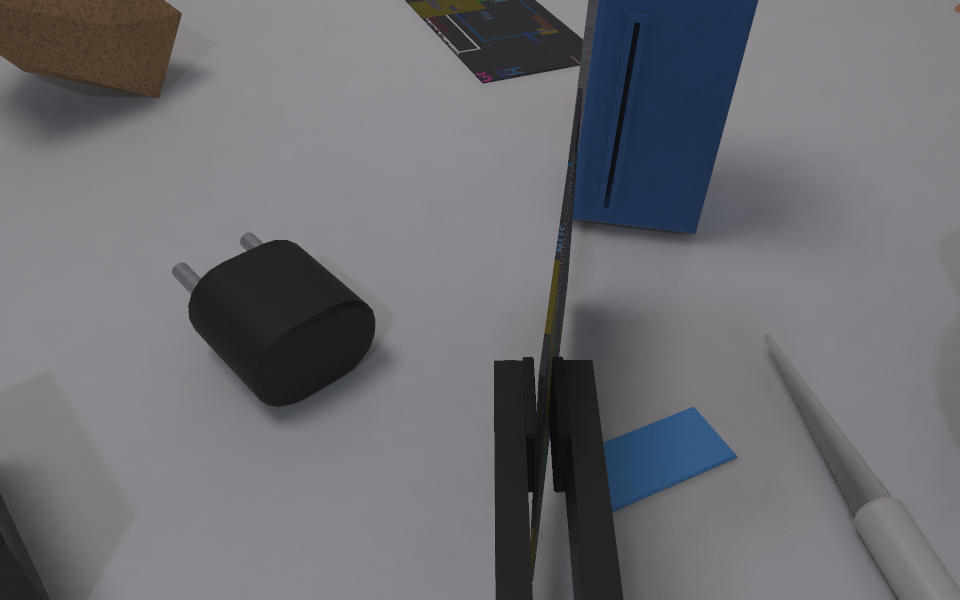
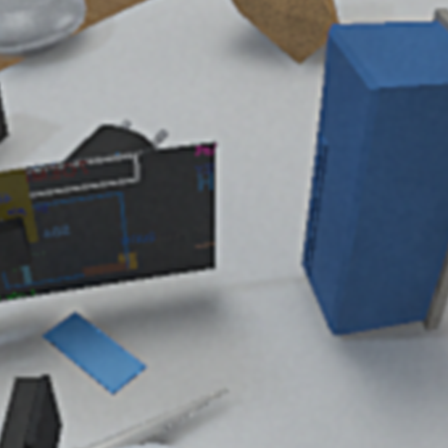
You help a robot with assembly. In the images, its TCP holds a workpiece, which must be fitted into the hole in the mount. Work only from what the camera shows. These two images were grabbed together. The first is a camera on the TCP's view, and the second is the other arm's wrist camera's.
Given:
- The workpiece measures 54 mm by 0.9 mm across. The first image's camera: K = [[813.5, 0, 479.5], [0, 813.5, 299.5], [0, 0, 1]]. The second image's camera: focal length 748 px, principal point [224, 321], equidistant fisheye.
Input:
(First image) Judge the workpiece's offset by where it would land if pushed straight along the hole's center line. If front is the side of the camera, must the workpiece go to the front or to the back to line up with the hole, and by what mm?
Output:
To the front, 1.6 mm.
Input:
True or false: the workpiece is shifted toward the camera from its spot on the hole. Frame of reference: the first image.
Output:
False
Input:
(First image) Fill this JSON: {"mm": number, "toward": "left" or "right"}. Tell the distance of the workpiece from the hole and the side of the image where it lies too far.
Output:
{"mm": 10.2, "toward": "left"}
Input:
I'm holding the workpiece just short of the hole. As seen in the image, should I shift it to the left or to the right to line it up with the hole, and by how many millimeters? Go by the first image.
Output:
To the right, 10.2 mm
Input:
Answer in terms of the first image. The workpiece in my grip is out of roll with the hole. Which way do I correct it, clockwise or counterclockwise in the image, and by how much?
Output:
Clockwise, by 3°.
